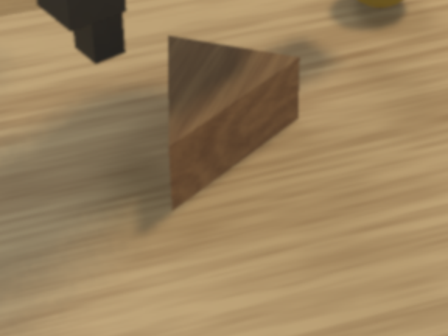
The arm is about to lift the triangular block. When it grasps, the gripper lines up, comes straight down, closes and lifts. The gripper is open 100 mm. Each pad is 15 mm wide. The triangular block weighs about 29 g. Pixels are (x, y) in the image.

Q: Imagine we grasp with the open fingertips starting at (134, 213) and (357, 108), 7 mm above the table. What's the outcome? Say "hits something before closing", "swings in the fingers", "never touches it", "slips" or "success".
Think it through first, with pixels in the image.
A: Way in: clear.
The fingers overlap it by 21 mm from their tips.
Width at the pads: 25 mm
Once gripped, the pads press on it about 20° from head-on.
Weight: about 29 g
Center of mass: (213, 108), 31 mm horizontally from the middle of where it's gripped
The pads can hold that.
Answer: success
